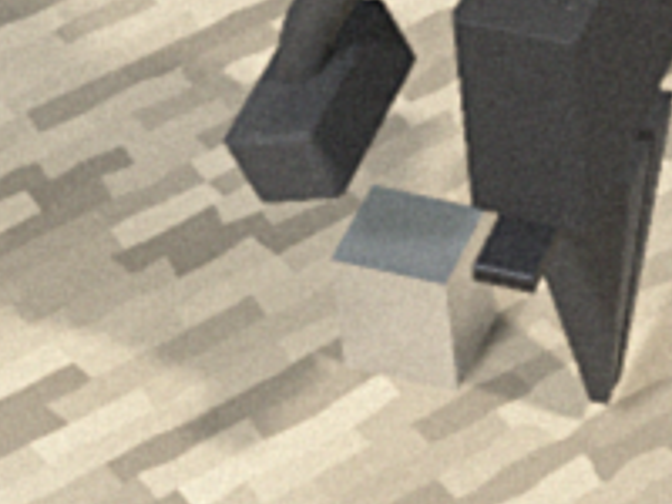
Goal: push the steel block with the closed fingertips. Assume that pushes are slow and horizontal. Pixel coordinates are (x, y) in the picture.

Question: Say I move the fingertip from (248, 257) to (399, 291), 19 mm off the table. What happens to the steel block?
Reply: It slides along with almost no turn.

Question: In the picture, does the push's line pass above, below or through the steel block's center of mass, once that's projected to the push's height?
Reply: Through it

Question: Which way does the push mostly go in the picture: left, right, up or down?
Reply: right
